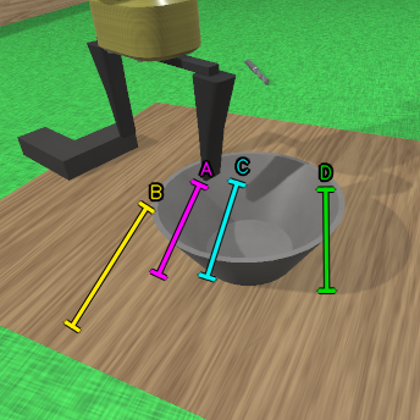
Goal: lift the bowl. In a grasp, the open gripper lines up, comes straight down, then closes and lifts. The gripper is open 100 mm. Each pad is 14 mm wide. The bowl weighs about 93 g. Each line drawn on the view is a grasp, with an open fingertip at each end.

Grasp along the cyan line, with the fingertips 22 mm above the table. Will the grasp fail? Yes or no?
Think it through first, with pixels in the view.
Open fingertips: [207, 277] and [237, 183]
Way in: a finger hits the bowl at [231, 155].
Answer: Yes
